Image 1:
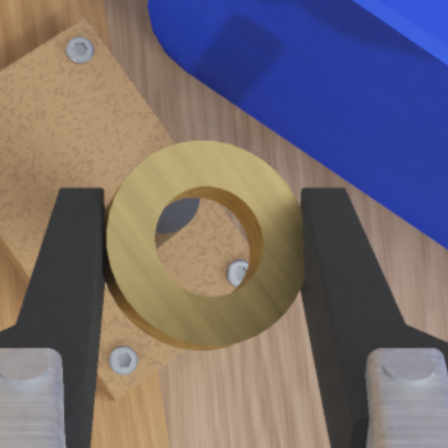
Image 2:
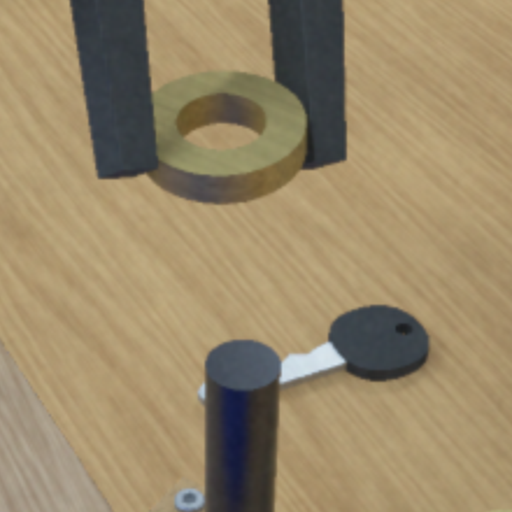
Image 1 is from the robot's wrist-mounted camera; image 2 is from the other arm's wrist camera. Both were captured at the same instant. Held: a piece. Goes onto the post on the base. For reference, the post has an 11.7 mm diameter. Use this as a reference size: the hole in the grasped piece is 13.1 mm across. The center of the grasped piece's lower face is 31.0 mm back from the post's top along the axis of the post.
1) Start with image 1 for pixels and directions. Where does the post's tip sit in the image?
[162, 194]

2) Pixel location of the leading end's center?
[197, 249]

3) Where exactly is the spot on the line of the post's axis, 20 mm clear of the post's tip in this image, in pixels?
[186, 168]

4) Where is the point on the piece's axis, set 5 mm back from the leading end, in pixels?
[208, 241]

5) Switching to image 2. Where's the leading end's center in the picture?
[222, 151]

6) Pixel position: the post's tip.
[243, 364]

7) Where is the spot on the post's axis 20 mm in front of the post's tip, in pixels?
[245, 261]

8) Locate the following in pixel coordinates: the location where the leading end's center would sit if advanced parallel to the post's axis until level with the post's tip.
[220, 314]

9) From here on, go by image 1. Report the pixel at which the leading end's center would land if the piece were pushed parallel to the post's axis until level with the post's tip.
[157, 276]

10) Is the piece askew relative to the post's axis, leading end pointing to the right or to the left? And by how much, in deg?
left, 3°

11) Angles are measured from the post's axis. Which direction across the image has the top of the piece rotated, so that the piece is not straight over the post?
Right

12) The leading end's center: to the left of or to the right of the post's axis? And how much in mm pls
left, 0.7 mm

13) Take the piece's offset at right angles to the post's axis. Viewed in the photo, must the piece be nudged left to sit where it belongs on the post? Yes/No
No

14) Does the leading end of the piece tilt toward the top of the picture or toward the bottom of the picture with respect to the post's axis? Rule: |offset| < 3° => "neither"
down

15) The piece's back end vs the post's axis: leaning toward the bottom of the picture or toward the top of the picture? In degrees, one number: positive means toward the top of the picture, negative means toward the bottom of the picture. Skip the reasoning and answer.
+4

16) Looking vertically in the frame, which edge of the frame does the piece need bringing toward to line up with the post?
The top edge

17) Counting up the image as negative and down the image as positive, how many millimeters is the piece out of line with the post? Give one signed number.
+12.3 mm

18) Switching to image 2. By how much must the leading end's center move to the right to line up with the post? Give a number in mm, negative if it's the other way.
+3.7

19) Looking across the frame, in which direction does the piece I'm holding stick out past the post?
To the left.
